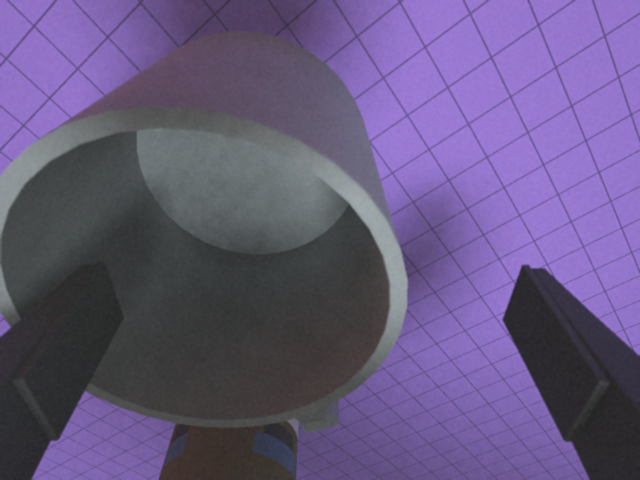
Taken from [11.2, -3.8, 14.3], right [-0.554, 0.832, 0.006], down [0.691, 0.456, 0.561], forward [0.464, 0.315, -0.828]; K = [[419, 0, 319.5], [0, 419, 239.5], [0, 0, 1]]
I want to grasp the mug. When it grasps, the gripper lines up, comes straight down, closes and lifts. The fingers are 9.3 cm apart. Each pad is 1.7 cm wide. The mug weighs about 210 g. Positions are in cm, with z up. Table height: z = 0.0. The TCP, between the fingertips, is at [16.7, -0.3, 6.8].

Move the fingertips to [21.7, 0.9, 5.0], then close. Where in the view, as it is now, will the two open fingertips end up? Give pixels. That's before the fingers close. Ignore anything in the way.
[122, 363] and [399, 364]

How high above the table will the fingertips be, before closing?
5.0 cm

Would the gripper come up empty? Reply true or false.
false

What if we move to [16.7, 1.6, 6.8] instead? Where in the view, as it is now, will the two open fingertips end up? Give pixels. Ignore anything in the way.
[190, 322] and [562, 324]

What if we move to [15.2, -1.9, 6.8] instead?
[63, 211] and [513, 215]

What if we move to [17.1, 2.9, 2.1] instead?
[252, 247] and [512, 249]

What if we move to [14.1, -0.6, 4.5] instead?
[171, 156] and [546, 160]

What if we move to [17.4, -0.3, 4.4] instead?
[140, 251] and [461, 254]

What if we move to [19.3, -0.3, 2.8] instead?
[137, 261] and [408, 263]
